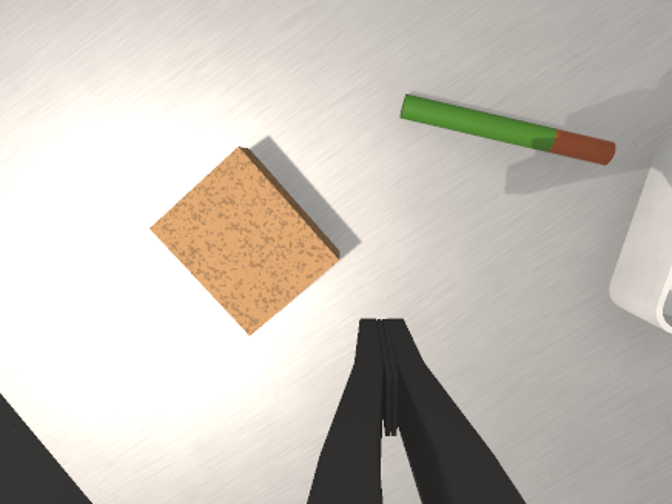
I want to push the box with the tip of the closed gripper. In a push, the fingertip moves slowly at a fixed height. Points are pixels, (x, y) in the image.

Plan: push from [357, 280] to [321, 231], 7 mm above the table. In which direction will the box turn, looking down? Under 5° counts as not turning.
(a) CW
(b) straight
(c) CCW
c
